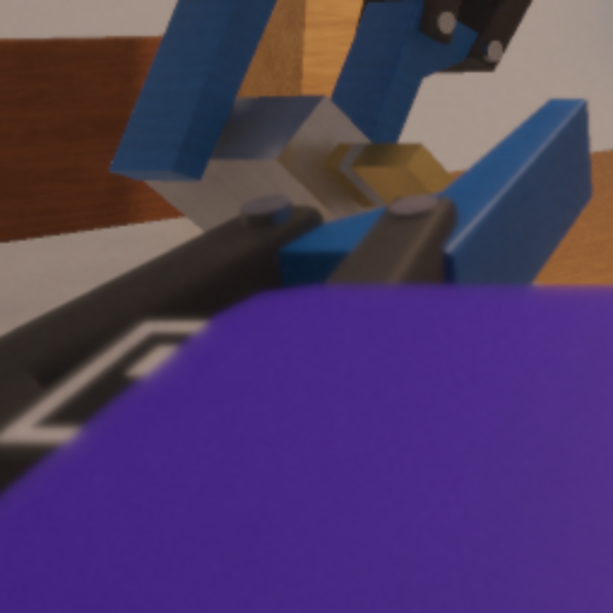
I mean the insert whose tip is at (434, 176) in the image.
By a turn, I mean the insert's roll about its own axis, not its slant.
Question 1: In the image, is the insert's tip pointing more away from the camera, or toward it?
Toward
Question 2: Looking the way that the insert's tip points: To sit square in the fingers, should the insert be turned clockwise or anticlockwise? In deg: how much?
Clockwise, 19 deg
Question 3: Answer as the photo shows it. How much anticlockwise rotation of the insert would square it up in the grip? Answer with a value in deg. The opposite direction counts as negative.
19
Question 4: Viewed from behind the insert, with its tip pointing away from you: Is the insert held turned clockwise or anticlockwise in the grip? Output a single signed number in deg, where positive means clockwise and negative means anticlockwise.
-19
